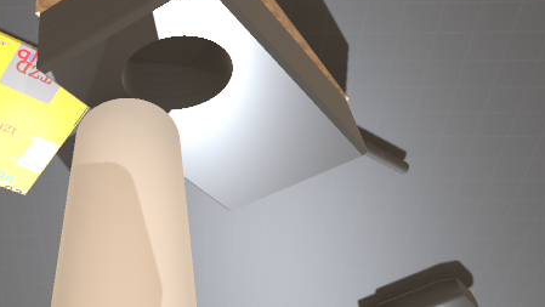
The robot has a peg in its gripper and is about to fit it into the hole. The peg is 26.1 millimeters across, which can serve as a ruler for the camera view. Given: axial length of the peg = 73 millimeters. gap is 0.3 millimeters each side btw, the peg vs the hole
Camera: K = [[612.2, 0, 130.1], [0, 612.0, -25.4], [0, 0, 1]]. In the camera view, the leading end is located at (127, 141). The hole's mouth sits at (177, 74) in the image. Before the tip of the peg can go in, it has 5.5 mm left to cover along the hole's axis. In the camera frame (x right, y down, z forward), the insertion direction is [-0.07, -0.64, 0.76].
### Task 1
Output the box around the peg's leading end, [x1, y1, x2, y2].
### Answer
[75, 98, 179, 182]
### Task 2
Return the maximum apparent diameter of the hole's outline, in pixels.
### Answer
112
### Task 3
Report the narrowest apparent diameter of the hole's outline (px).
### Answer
73
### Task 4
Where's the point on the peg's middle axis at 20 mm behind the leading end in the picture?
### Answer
(126, 200)
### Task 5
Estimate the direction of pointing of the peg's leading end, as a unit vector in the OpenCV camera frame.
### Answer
[0.01, -0.39, 0.92]
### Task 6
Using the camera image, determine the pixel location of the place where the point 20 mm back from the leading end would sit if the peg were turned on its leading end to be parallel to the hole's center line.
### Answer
(133, 217)
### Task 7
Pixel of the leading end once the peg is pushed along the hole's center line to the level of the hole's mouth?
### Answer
(126, 123)
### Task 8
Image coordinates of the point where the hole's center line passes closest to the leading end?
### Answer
(180, 92)
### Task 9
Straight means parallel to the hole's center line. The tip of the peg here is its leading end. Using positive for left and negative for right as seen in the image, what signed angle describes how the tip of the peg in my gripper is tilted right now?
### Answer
-3°
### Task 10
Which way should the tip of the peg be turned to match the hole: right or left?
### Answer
Left
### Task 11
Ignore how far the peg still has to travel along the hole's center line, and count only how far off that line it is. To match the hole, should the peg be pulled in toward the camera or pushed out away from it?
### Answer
Pulled in
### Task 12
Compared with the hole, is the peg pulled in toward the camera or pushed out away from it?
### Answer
Pushed out
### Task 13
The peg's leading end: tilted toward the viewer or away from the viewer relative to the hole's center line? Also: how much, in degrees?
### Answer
17 deg away
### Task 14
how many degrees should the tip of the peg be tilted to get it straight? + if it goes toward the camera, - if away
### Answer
+17°
